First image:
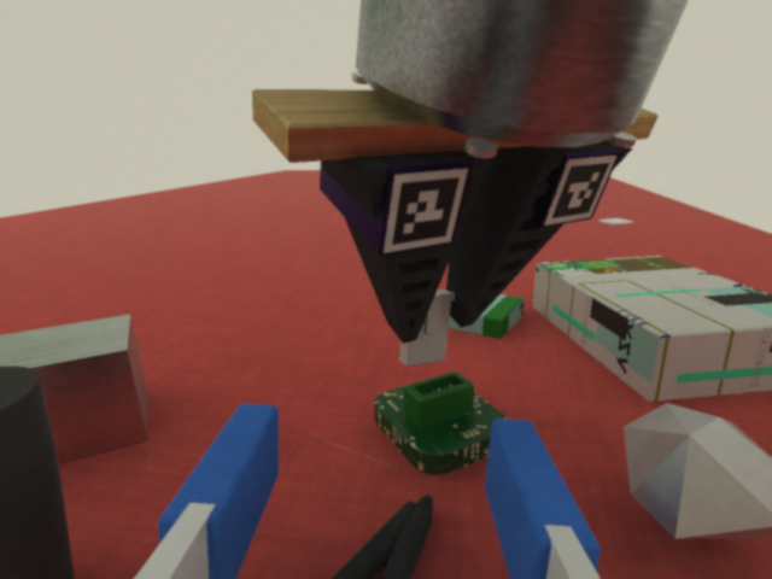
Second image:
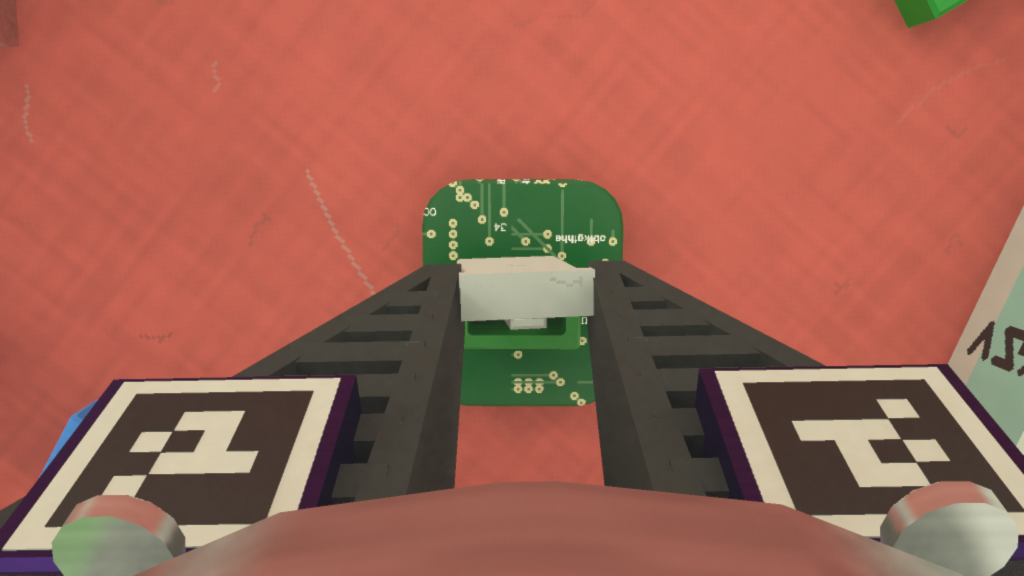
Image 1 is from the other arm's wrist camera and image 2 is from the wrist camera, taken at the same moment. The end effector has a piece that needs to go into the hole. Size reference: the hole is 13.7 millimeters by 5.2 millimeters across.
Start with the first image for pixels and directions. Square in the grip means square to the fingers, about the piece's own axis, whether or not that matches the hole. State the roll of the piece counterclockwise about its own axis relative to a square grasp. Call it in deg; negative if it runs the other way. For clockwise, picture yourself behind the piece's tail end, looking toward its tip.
0
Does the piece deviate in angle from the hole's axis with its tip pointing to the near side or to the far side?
near side
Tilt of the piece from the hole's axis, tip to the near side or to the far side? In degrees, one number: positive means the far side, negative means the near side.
-5
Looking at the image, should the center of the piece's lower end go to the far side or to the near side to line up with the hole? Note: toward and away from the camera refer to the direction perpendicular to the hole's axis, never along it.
near side
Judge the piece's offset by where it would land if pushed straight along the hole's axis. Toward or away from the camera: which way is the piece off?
Away from the camera
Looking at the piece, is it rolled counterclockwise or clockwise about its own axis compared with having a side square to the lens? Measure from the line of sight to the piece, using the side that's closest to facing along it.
counterclockwise
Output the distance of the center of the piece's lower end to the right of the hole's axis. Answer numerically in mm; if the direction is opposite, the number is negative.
-5
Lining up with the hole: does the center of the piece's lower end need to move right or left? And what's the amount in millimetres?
right, 5 mm
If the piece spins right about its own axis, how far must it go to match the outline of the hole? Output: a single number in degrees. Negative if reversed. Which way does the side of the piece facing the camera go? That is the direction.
-1
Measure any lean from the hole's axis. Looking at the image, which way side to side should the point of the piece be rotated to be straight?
Right
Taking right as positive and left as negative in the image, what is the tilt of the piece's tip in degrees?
-5°
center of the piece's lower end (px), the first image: (422, 361)
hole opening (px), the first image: (439, 384)
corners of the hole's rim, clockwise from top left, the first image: (413, 386), (453, 374), (464, 382), (423, 395)
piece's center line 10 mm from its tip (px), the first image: (425, 327)
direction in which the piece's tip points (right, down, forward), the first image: [-0.07, 0.97, 0.24]
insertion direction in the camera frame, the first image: [0.03, 0.95, 0.32]
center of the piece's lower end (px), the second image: (506, 274)
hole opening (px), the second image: (516, 317)
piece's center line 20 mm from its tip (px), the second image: (528, 295)
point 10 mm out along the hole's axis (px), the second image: (517, 332)
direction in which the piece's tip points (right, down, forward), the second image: [-0.12, -0.13, 0.98]
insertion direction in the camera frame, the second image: [0.00, -0.15, 0.99]
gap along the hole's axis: 5 mm
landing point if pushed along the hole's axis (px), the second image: (506, 269)
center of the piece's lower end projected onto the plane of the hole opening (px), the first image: (422, 375)
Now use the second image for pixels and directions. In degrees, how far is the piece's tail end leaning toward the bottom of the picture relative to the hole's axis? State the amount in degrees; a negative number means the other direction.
-1
